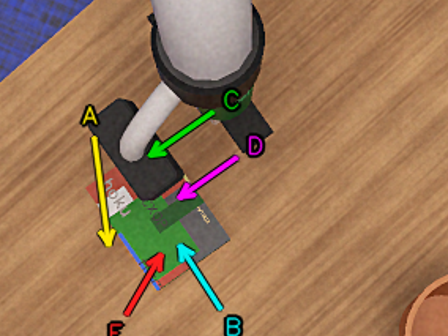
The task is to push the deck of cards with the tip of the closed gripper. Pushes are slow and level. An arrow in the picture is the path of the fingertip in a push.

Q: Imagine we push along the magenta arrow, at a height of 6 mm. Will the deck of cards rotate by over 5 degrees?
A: No.

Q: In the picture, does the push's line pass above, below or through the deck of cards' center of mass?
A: Through it

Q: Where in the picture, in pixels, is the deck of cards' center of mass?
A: [158, 214]

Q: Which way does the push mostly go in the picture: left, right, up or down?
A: left

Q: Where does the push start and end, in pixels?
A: From [236, 158] to [180, 197]
